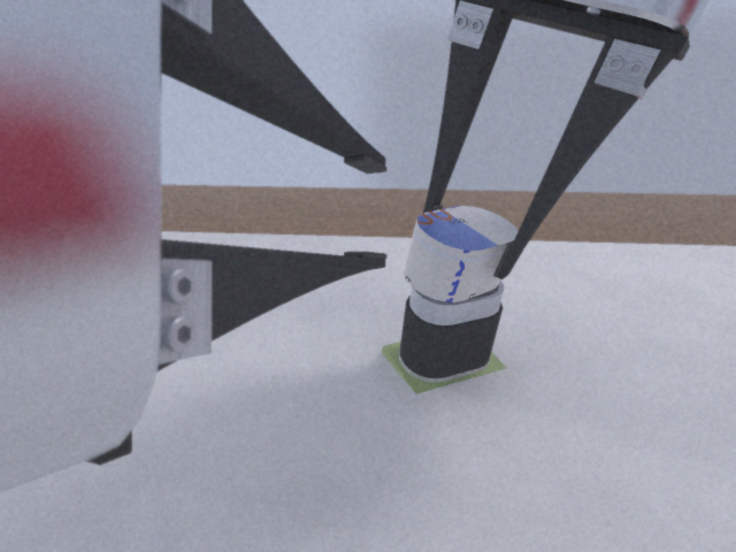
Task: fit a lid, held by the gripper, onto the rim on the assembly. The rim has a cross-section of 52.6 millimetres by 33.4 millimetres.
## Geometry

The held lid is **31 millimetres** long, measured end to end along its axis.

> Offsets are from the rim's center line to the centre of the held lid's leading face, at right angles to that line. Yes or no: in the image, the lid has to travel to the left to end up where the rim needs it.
No

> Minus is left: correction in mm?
4 mm

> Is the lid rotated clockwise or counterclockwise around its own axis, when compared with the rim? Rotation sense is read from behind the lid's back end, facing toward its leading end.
counterclockwise

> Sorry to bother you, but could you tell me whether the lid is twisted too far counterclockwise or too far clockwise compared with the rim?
Counterclockwise

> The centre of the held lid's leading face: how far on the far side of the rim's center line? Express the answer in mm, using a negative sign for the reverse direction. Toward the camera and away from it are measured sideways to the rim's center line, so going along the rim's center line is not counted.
-2

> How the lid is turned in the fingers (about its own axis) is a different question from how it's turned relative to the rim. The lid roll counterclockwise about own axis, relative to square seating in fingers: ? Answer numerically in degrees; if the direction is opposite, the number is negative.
-14

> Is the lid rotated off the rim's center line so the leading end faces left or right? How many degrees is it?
left, 8°

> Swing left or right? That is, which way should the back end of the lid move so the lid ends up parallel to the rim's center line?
left
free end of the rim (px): x=458, y=284
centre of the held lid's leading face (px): x=451, y=275
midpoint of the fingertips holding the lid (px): x=460, y=255
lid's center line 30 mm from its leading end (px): x=468, y=227
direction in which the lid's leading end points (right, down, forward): [-0.19, 0.82, 0.55]
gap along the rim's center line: 6 mm
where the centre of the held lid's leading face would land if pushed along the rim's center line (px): x=450, y=284
